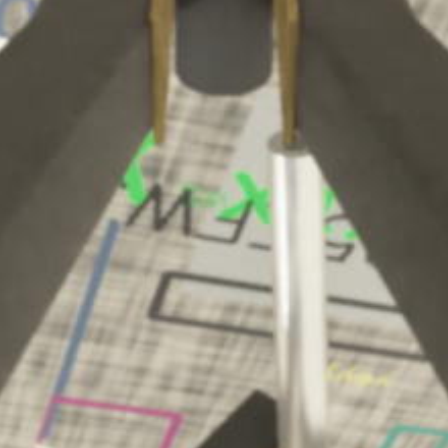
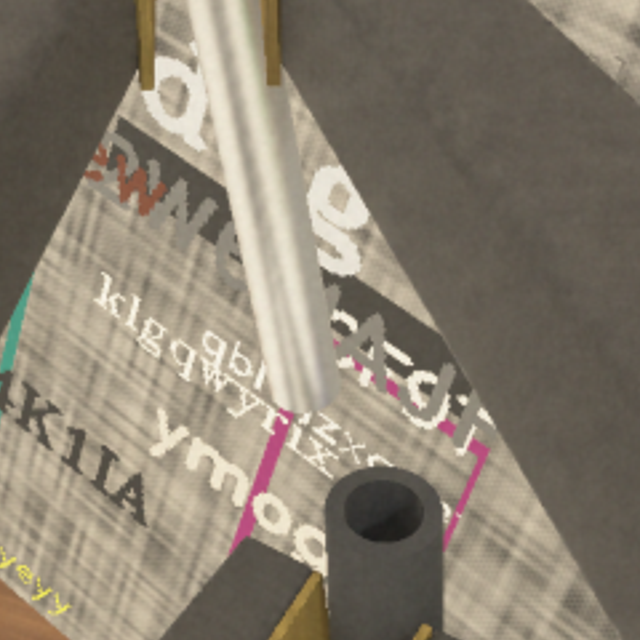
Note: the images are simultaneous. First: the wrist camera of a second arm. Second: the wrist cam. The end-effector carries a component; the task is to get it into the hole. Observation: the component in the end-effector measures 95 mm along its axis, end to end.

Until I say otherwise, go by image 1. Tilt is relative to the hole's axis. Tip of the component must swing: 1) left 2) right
2

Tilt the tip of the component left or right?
Right

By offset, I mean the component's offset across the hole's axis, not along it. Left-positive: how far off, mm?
-7.8 mm

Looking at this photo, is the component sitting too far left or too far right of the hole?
It's sitting too far right.

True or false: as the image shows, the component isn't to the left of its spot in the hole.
True

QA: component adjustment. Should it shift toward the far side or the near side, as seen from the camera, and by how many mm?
Near side, 0.8 mm

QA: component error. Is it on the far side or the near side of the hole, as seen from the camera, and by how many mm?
Far side, 0.8 mm

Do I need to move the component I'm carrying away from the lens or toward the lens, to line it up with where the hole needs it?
I need to move it toward the lens.

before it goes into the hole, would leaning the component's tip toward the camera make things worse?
no
